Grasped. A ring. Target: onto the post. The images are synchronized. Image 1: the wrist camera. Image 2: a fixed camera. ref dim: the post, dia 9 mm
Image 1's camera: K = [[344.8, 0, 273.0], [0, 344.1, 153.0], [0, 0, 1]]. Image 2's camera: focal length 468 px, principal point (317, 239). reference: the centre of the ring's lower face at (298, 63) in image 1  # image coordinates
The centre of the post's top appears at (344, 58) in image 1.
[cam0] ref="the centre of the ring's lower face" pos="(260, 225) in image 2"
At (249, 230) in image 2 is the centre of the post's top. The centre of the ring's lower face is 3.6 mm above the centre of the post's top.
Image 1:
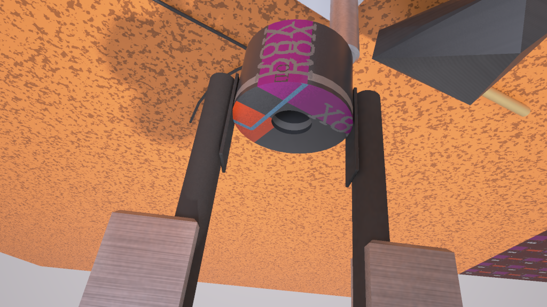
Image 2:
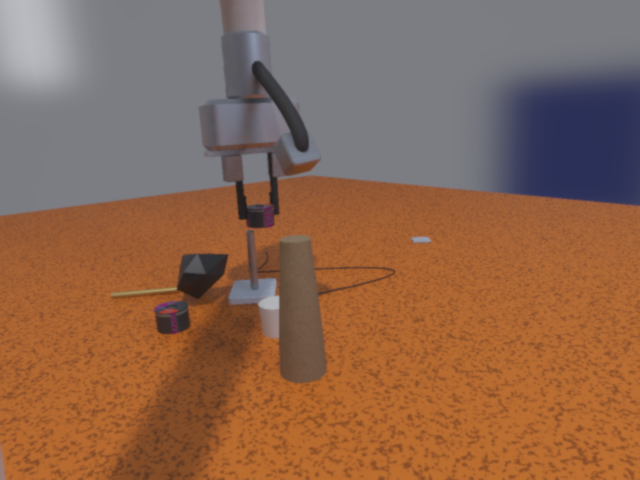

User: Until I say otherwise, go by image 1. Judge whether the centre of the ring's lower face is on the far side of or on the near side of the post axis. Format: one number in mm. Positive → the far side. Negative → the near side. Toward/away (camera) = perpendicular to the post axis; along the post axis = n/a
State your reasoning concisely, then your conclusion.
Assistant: Image 1: leading end at (298, 63), post at (344, 58)
Image 2: leading end at (260, 225), post at (249, 230)
Let g be the gap along the axis, d the offset away from image 1's camera, and s the offset to the right in image 1
s ≈ -13.2 mm
In image 1 it looks 0.8 mm out along the axis: 0.7 g + 0.71 d + 0.06 s = 0.8
In image 2 it looks 4.7 mm out along the axis: 0.98 g + 0.18 d - 0.11 s = 4.7
Solving: g = 3.5 mm, d = -1.3 mm
So: -1.3
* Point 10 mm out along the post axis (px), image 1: (344, 84)
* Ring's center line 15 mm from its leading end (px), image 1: (293, 104)
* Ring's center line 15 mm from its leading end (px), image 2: (259, 211)
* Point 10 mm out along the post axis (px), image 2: (249, 221)
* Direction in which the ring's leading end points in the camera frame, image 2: [0.03, 0.97, 0.24]
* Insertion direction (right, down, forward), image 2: [0.05, 0.97, 0.24]
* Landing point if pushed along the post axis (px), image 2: (260, 228)
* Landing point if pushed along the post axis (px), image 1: (299, 54)
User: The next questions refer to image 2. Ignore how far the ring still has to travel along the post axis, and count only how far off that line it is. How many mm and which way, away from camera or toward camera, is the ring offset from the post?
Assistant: 5.7 mm away from the camera.
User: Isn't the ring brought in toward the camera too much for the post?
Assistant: No
